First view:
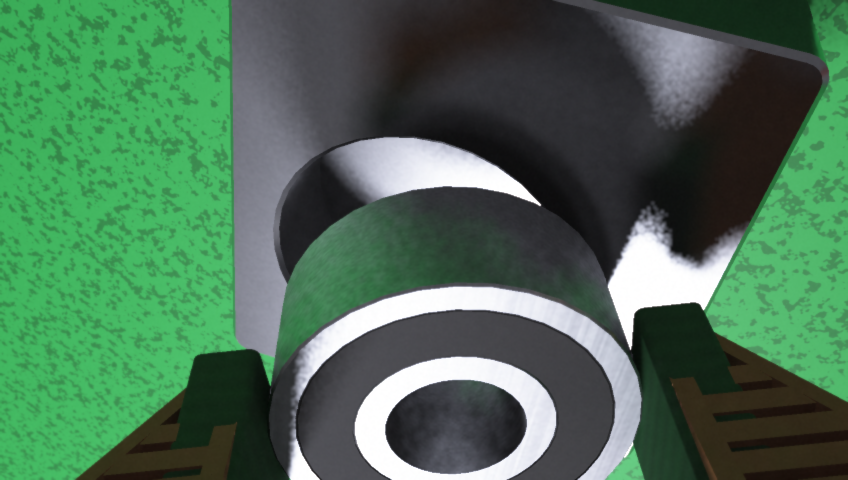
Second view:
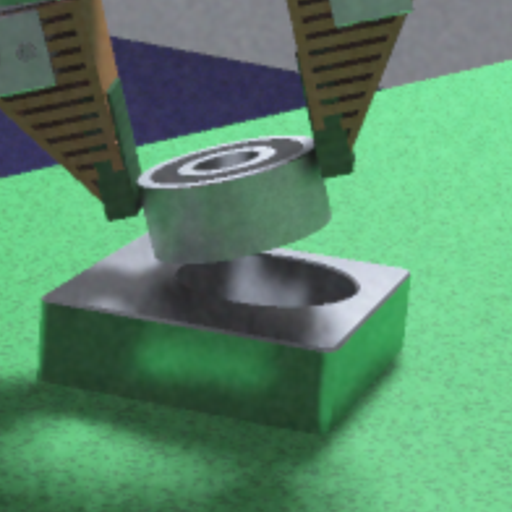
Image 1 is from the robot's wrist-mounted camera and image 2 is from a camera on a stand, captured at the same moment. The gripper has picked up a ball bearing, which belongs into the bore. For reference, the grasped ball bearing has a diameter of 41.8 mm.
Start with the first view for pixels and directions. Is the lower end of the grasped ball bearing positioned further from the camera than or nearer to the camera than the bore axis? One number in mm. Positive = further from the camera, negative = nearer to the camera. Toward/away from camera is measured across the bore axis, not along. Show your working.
The first view: leading end at [445, 322], bore at [418, 270]
The second view: leading end at [242, 234], bore at [266, 278]
Let g be the gap along the axis, d the offset away from the first view's camera, and s the offset to the right in the first view
s ≈ 6.0 mm
In the first view it looks 4.9 mm out along the axis: 0.68 g + 0.73 d - 0.03 s = 4.9
In the second view it looks 9.5 mm out along the axis: 0.96 g + 0.25 d + 0.1 s = 9.5
Solving: g = 9.8 mm, d = -2.2 mm
Final answer: -2.2
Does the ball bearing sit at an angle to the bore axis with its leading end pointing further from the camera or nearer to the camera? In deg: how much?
Further, 6 degrees
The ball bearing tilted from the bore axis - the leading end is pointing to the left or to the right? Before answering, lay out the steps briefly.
Leading end at [445, 322]
10 mm back along its center line: [451, 379]
If it were straight, that would be at [426, 379]
The difference has a component of 23.0 px to the right
At about 8.4 px/mm, that's 23.0 / 8.4 = 2.7 mm
Its back end leans asin(2.7 / 10) = 16° that way, so its leading end points to the left
Final answer: Left
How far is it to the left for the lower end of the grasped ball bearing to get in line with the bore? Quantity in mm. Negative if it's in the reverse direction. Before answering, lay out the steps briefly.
Leading end at [445, 322], bore at [418, 270]
Gap along the axis ≈ 9.8 mm
Pushed straight in, it lands at [462, 274]
Its miss has a component of 42.8 px to the right
Scale that way ≈ 7.18 px/mm
Offset = 42.8 / 7.18 = 6.0 mm
Final answer: 6.0
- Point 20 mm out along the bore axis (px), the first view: [375, 374]
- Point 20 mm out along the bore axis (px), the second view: [274, 194]
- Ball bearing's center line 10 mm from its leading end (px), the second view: [233, 192]
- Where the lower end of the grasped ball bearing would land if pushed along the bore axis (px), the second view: [239, 275]
